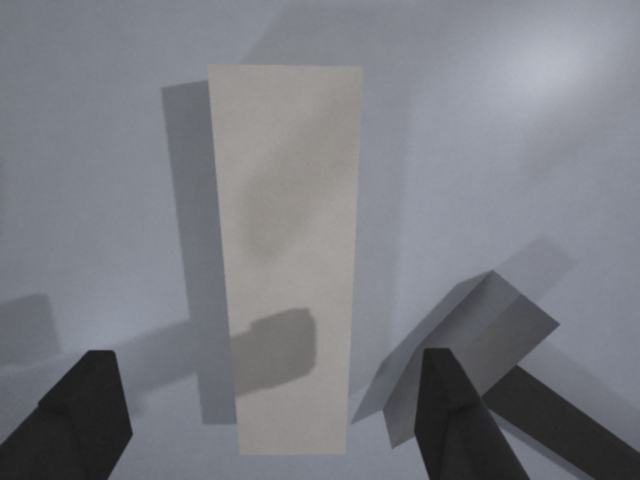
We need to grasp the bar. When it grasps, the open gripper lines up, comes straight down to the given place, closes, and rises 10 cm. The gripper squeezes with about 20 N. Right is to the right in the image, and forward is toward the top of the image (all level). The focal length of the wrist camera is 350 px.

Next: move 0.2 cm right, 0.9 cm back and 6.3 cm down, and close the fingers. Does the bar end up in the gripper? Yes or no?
Yes
